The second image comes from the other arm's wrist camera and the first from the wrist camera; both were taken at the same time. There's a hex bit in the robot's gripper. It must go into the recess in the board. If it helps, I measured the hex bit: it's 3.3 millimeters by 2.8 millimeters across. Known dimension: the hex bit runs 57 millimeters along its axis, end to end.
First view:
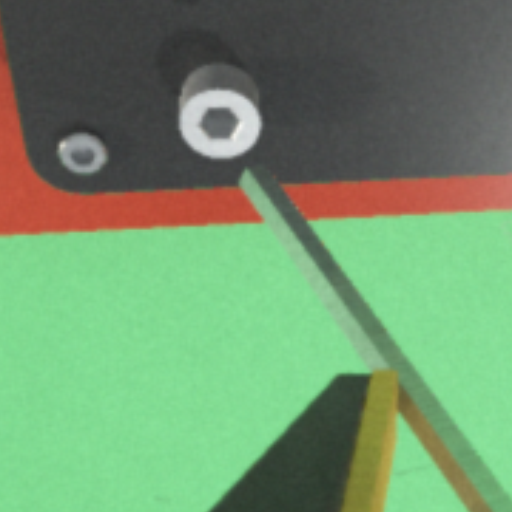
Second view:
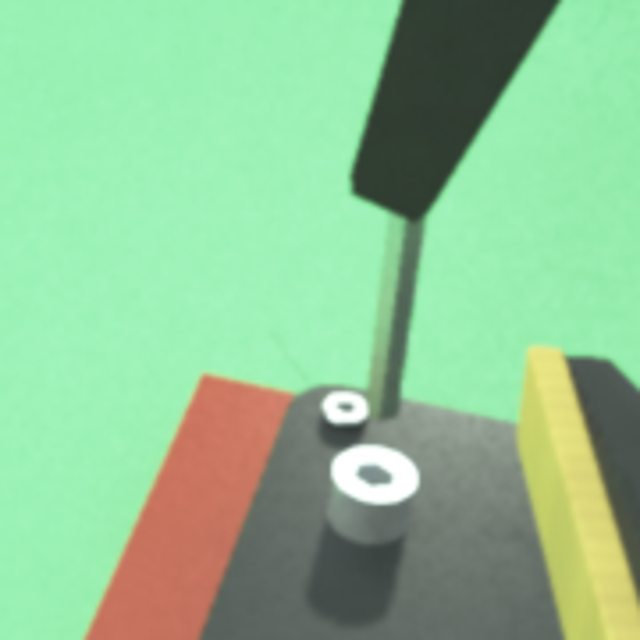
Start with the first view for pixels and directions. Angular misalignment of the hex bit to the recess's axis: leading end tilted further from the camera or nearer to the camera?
further
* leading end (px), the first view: (255, 178)
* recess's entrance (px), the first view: (220, 124)
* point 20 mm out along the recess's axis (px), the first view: (219, 247)
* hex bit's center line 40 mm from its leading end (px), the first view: (448, 447)
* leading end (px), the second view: (382, 407)
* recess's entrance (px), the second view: (375, 474)
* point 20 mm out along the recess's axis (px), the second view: (406, 286)
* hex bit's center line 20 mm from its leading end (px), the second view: (402, 262)
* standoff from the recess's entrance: 10 mm
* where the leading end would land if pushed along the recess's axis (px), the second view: (368, 495)
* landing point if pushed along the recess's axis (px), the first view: (254, 122)
